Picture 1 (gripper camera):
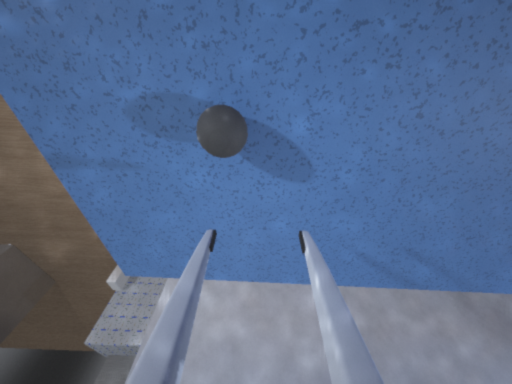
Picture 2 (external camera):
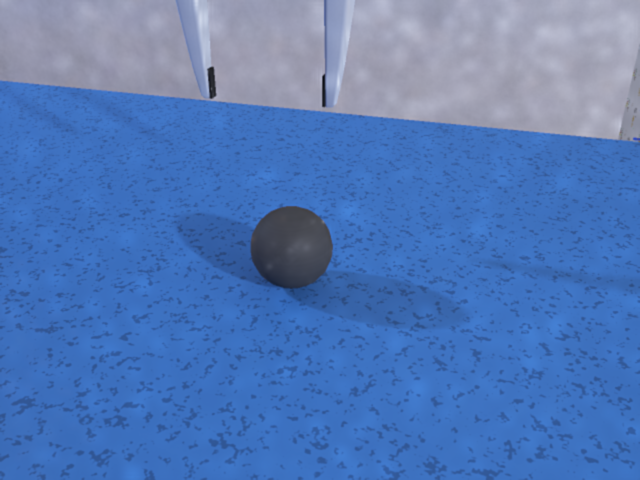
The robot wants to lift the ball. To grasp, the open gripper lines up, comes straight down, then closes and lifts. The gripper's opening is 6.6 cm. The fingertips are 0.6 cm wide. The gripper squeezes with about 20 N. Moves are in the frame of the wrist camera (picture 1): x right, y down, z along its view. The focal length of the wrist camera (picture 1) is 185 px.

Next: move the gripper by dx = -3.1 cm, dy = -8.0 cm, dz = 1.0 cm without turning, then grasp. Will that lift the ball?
Yes.

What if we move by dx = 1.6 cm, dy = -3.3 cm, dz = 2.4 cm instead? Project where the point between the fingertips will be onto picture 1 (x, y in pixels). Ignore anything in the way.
(274, 190)

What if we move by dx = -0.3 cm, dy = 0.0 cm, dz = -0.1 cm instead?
(253, 232)
